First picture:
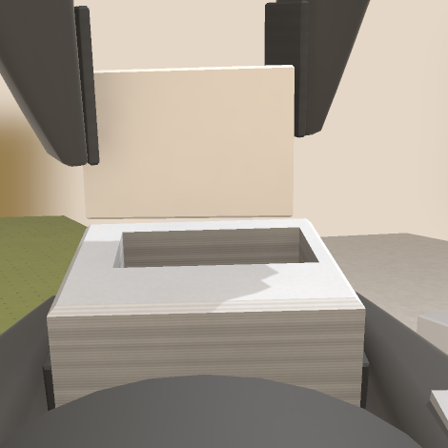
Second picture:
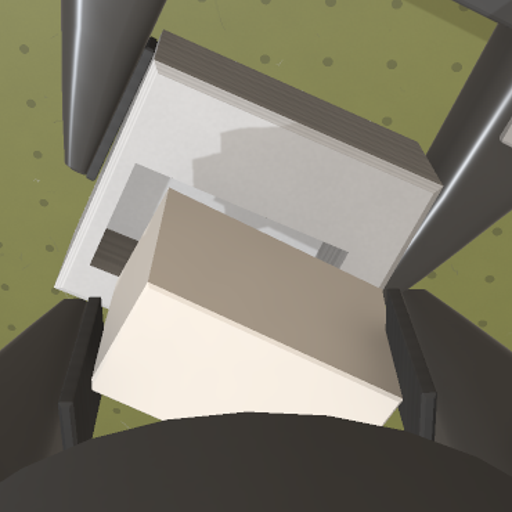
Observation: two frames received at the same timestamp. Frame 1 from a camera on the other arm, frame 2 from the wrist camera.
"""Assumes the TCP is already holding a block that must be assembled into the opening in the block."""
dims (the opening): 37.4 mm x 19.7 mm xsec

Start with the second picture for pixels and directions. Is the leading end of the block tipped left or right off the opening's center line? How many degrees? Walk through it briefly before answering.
Leading end at [248, 283]
20 mm back along its center line: [245, 366]
If it were straight, that would be at [251, 356]
The difference has a component of 6.5 px left
At about 7.51 px/mm, that's 6.5 / 7.51 = 0.9 mm
Its back end leans asin(0.9 / 20) = 3° that way, so its leading end points right
=> Right, 3°

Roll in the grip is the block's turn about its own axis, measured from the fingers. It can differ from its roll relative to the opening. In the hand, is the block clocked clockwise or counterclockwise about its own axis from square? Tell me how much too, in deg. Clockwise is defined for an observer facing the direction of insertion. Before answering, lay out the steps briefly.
Across its leading end, its midline runs from [145, 235] to [348, 330]
Square in the fingers, that would run from [134, 283] to [364, 283]
So it's rolled about 29° clockwise
=> Clockwise, 29°

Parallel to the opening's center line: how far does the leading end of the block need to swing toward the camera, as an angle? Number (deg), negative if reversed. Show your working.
If it were straight, the block would be seen about 29° from end-on
It's seen about 33° from end-on
Its back end leans 33 - 29 = 4° away from the camera, so its leading end points toward the camera
=> -4
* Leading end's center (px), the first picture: [190, 207]
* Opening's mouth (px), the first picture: [212, 246]
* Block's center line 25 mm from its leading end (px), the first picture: [187, 73]
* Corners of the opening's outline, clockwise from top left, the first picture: [122, 232], [299, 227], [319, 262], [112, 268]
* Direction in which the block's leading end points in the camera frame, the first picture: [0.03, 0.98, 0.19]
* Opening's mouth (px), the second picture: [218, 258]
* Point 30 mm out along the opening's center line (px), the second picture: [216, 363]
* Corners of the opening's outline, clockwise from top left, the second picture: [135, 162], [348, 252], [295, 347], [89, 265]
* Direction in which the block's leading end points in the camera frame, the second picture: [0.05, -0.42, 0.91]
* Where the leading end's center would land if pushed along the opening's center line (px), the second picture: [247, 257]
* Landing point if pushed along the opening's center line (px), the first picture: [191, 250]

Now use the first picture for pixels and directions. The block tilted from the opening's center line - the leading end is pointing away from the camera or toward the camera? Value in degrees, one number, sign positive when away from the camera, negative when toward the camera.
-5

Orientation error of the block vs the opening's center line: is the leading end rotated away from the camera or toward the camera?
Toward
